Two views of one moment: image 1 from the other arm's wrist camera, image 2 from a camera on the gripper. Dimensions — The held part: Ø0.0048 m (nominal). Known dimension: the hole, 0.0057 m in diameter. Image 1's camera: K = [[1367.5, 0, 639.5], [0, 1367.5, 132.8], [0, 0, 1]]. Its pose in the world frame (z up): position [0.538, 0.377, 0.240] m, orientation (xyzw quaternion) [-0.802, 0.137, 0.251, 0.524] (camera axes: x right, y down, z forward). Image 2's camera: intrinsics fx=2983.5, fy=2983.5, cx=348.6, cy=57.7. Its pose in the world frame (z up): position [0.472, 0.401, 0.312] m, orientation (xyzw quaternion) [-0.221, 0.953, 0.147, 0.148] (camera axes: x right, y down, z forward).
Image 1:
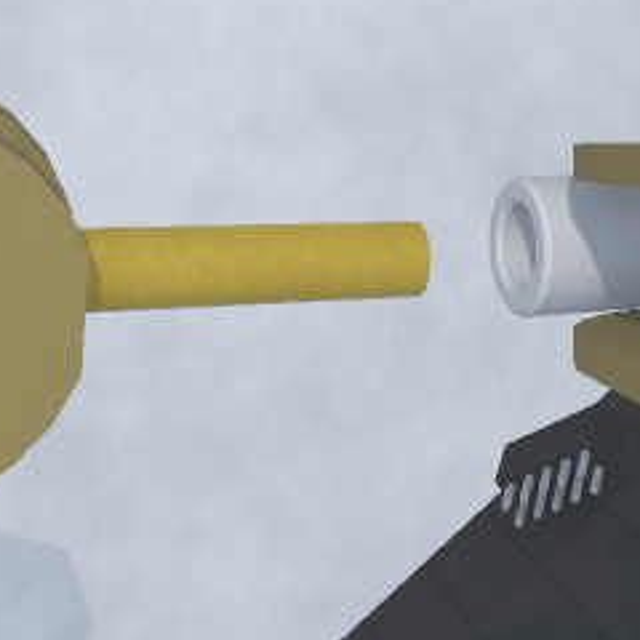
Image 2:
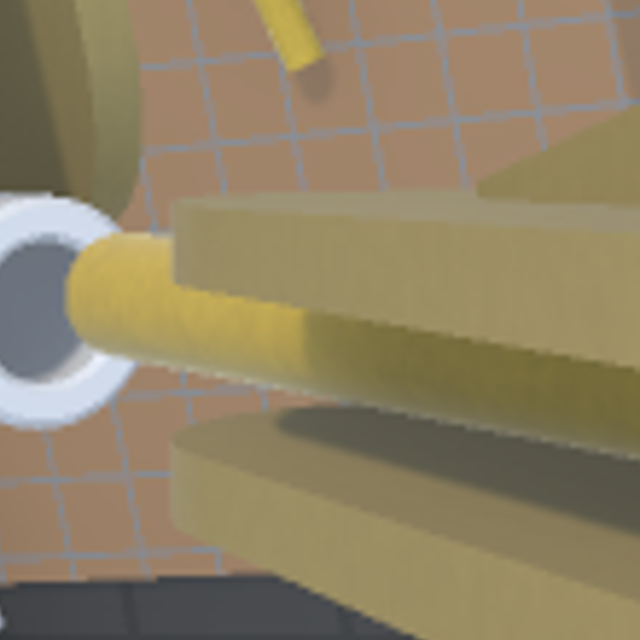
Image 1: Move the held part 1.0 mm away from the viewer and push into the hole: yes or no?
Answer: Yes. It's already straight, so go ahead.

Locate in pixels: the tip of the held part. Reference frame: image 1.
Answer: (416, 258)

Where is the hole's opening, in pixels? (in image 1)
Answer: (515, 246)

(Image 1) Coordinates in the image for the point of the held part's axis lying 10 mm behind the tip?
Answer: (258, 264)

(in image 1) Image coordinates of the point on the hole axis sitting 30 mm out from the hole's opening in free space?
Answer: (25, 269)

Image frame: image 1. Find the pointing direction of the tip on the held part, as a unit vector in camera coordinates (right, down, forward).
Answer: [0.86, 0.01, 0.51]

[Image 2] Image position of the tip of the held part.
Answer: (123, 294)

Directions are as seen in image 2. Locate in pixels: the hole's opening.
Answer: (48, 313)

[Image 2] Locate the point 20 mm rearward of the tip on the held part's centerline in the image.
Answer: (369, 331)

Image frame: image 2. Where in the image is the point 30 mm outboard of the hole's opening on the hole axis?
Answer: (415, 370)

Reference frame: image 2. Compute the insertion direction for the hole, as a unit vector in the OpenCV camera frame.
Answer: [-0.47, 0.01, 0.88]

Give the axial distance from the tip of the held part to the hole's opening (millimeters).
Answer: 7.4 mm

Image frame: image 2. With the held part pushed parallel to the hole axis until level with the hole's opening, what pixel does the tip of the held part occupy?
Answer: (49, 284)

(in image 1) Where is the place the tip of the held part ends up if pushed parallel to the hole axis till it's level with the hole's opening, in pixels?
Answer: (522, 253)
